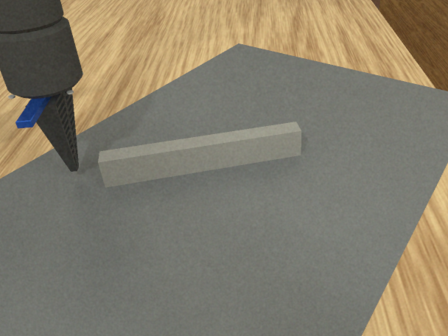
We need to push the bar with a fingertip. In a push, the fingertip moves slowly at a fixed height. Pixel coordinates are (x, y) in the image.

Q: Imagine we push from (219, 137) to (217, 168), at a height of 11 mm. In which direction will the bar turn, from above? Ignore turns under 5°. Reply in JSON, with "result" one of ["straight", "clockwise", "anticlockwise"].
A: {"result": "clockwise"}
